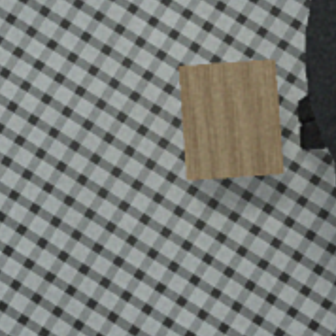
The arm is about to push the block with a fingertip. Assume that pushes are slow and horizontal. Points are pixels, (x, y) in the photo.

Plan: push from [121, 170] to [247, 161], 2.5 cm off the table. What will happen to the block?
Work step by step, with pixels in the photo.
In the photo, it goes mostly right.
The center of mass is at [225, 125].
The push's line passes below the center of mass.
Pushing right, below the center of mass, turns it counterclockwise.
Answer: It slides, and turns counterclockwise by about 45° (seen from above).
